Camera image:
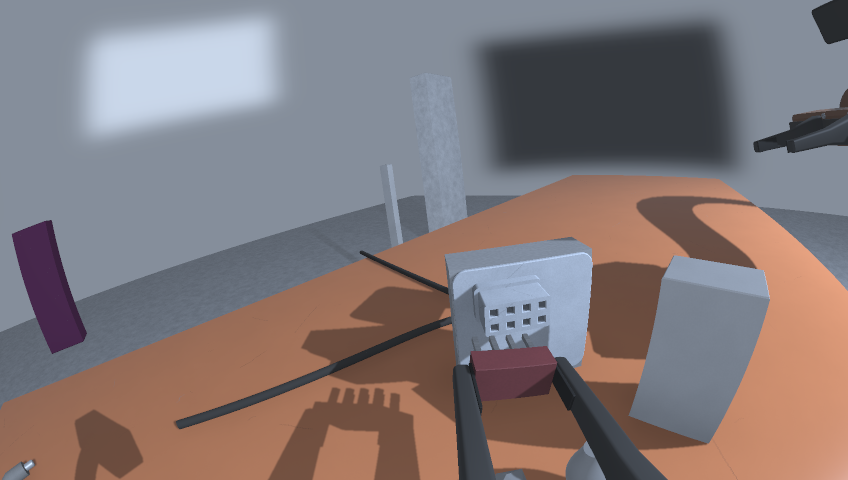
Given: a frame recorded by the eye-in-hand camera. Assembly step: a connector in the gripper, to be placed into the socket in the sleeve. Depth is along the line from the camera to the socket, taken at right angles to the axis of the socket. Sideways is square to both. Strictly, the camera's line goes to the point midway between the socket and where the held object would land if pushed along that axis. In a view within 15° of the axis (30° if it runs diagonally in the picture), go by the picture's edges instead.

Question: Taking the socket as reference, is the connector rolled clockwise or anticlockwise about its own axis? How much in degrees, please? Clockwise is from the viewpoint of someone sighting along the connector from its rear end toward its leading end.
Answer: clockwise, 7.6 deg

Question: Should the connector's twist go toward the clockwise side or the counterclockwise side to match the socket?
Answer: counterclockwise

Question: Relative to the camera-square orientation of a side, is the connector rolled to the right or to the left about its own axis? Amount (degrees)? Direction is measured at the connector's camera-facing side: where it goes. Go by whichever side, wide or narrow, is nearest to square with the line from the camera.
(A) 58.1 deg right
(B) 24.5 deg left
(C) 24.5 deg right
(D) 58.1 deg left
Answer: C

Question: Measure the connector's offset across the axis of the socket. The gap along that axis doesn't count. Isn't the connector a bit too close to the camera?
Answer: No

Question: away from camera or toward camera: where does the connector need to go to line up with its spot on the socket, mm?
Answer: toward camera, 5 mm

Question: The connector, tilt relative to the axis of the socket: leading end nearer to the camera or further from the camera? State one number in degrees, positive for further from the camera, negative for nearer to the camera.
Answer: 0.0

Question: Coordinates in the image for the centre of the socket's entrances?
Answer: (518, 316)

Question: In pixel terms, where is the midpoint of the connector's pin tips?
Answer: (498, 344)

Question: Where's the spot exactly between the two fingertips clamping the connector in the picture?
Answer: (510, 367)

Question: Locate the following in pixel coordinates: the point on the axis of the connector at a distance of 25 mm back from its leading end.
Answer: (512, 377)

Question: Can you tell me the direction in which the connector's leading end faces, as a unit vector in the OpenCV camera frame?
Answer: [-0.02, -0.24, 0.97]

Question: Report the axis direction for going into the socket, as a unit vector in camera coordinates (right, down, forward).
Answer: [-0.02, -0.24, 0.97]

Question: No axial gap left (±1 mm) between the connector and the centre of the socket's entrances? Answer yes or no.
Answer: no

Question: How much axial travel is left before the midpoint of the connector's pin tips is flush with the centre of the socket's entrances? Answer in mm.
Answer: 6 mm

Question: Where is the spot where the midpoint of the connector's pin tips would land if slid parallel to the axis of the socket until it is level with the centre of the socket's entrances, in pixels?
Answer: (495, 337)

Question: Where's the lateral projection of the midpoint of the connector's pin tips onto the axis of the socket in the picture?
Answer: (522, 323)
